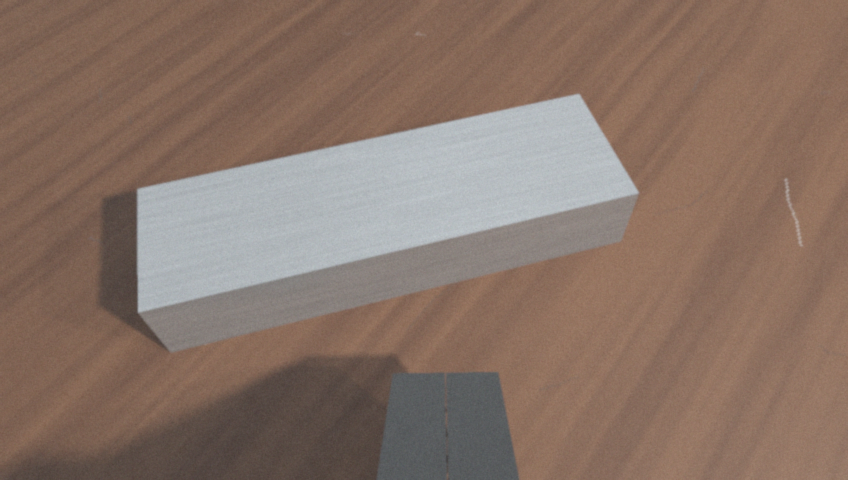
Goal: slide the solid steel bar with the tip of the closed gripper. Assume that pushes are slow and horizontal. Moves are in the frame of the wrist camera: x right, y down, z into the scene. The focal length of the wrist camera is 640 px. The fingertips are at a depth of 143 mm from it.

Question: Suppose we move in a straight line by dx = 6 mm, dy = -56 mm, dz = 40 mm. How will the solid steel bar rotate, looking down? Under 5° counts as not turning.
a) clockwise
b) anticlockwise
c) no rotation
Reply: b
